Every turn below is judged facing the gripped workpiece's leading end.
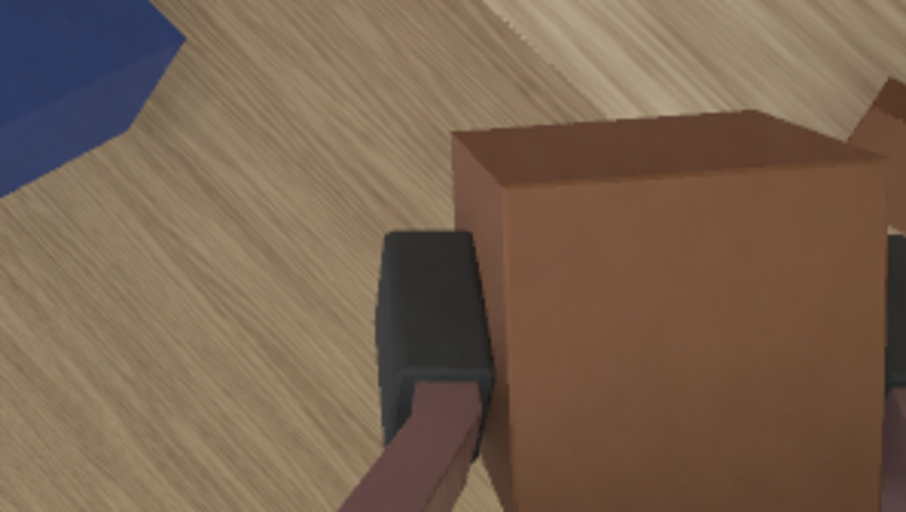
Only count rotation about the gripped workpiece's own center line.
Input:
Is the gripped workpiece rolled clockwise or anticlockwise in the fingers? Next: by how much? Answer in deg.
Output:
Clockwise, 5°
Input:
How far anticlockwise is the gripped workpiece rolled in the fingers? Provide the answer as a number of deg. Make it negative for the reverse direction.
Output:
-5
